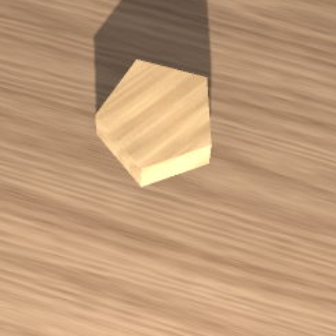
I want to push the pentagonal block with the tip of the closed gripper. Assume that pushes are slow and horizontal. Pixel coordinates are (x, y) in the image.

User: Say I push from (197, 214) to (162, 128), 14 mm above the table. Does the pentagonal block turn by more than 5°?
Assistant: No.
